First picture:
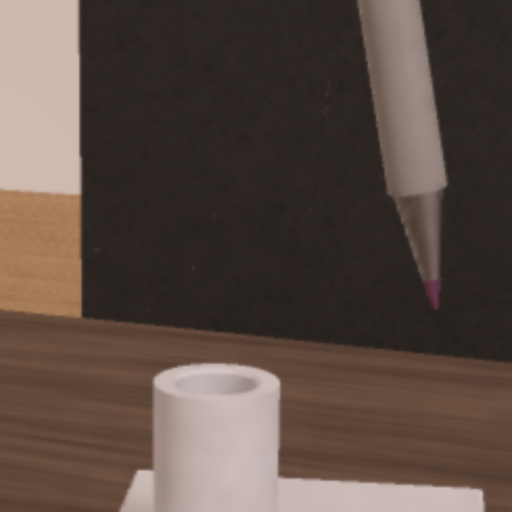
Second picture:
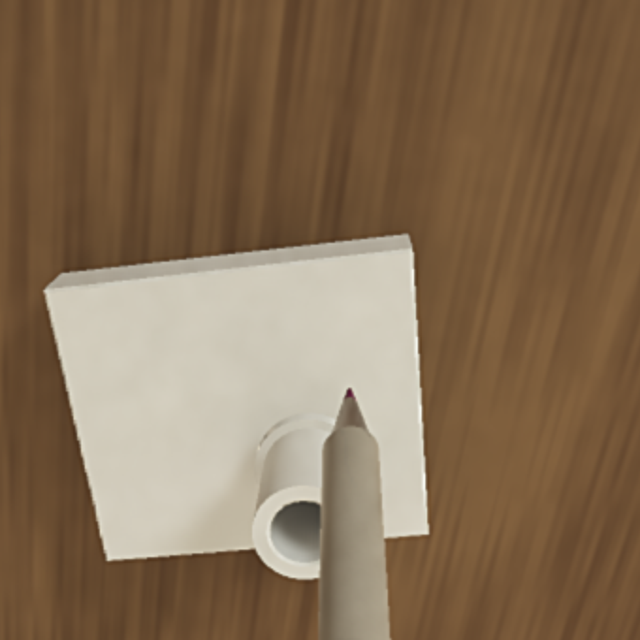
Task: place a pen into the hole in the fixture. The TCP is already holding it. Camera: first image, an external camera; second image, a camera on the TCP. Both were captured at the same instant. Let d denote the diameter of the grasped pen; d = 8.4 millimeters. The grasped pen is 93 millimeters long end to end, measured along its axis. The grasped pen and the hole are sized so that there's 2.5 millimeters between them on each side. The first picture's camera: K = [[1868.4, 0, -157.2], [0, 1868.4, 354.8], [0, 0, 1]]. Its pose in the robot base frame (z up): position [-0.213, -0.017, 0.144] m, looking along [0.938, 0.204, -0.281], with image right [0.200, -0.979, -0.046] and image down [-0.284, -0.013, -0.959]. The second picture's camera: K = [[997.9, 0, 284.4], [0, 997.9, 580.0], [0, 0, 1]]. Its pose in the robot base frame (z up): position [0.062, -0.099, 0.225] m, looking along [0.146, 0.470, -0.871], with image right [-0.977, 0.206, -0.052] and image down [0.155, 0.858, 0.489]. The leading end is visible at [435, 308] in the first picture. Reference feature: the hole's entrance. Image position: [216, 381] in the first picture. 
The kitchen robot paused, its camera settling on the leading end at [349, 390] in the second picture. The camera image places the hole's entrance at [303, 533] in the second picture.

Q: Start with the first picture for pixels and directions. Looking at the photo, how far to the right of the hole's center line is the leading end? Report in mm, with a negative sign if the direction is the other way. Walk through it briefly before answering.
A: Leading end at [435, 308], hole at [216, 381]
Gap along the axis ≈ 16.7 mm
Pushed straight in, it lands at [430, 413]
Its miss has a component of 215.2 px to the right
Scale that way ≈ 6.52 px/mm
Offset = 215.2 / 6.52 = 33.0 mm
So: 33.0

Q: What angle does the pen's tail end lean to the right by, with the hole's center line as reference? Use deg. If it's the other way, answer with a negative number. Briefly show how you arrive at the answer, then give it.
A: Leading end at [435, 308]
30 mm back along its center line: [405, 112]
If it were straight, that would be at [444, 109]
The difference has a component of 38.6 px to the left
At about 7.14 px/mm, that's 38.6 / 7.14 = 5.4 mm
Its tail end leans asin(5.4 / 30) = 10° that way, so its leading end points to the right
So: -10

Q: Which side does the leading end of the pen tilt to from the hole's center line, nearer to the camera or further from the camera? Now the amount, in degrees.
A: 1 degree nearer

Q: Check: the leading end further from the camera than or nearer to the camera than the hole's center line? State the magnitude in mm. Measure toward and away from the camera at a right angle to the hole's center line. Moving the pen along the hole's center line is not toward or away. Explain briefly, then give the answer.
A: The first picture: leading end at [435, 308], hole at [216, 381]
The second picture: leading end at [349, 390], hole at [303, 533]
Let g be the gap along the axis, d the offset away from the first picture's camera, and s the offset to the right in the first picture
s ≈ 33.0 mm
In the first picture it looks 11.5 mm out along the axis: 0.95 g + 0.3 d - 0.02 s = 11.5
In the second picture it looks 5.5 mm across the axis (right is positive): -0.98 d - 0.22 s = 5.5
Solving: g = 16.9 mm, d = -13.0 mm
So: 13.0 mm nearer
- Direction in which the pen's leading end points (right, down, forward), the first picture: [0.21, 0.95, 0.21]
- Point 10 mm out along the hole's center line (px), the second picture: [302, 557]
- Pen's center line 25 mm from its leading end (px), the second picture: [351, 475]
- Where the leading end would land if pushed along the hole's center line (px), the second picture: [349, 359]
